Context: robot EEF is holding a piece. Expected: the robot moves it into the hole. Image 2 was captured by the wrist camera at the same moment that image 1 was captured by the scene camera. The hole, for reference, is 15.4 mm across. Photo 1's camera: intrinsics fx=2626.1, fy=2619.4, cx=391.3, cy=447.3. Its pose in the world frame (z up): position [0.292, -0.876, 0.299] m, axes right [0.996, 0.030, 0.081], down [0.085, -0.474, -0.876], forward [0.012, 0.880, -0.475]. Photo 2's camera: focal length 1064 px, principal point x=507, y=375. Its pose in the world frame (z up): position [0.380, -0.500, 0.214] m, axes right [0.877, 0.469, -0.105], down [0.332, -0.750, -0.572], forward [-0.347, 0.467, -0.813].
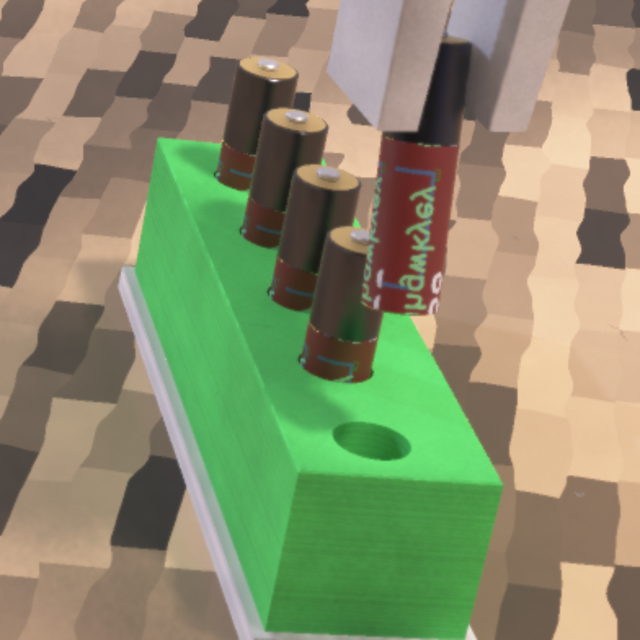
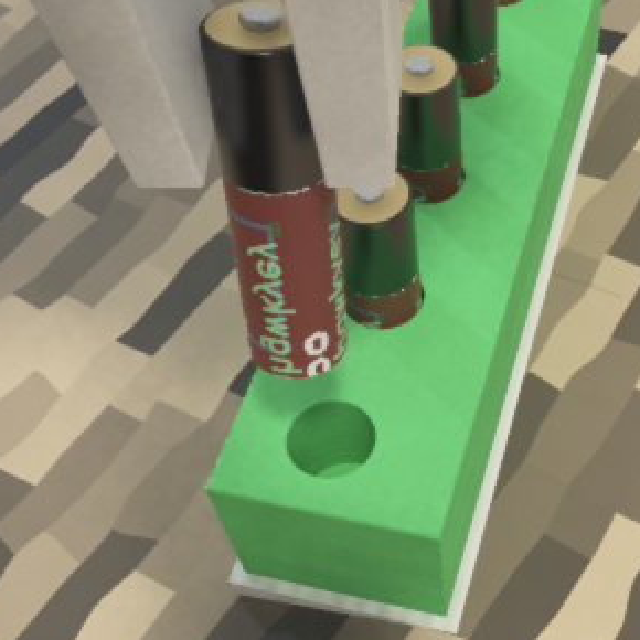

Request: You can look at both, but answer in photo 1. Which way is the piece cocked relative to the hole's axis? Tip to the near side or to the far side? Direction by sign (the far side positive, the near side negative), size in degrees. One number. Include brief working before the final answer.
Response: If it were straight, the piece would be seen about 67° from end-on
It's seen about 79° from end-on
Its tail end leans 79 - 67 = 12° to the far side, so its tip points to the near side
Answer: -12
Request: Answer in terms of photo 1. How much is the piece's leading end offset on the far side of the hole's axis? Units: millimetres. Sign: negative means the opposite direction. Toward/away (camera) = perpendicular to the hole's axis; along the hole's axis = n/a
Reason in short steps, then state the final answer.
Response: Photo 1: tip at x=399, y=308, hole at x=371, y=440
Photo 2: tip at x=299, y=347, hole at x=331, y=438
Let g be the gap along the axis, d the offset away from photo 1's camera, and s the offset to the right in photo 1
s ≈ -0.4 mm
In photo 1 it looks 25.0 mm out along the axis: 0.9 g + 0.44 d = 25.0
In photo 2 it looks -1.3 mm across the axis (right is positive): 0.75 d + 0.66 s = -1.3
Solving: g = 28.5 mm, d = -1.4 mm
Answer: -1.4
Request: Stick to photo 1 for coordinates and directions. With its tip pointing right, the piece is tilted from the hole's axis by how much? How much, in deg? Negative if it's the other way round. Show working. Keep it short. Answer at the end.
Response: Tip at x=399, y=308
30 mm back along its center line: x=419, y=146
If it were straight, that would be at x=433, y=157
The difference has a component of 15.6 px left
At about 5.55 px/mm, that's 15.6 / 5.55 = 2.8 mm
Its tail end leans asin(2.8 / 30) = 5° that way, so its tip points right
Answer: 5
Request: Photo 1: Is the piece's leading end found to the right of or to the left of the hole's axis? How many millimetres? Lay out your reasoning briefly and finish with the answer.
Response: Tip at x=399, y=308, hole at x=371, y=440
Gap along the axis ≈ 28.6 mm
Pushed straight in, it lands at x=369, y=443
Its miss has a component of 2.0 px left
Scale that way ≈ 5.29 px/mm
Offset = 2.0 / 5.29 = 0.4 mm
Answer: left, 0.4 mm
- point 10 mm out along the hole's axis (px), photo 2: x=323, y=407
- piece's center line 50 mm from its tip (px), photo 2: x=261, y=23
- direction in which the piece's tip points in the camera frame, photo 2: [-0.05, 0.73, 0.68]
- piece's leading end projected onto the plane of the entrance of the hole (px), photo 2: x=324, y=443
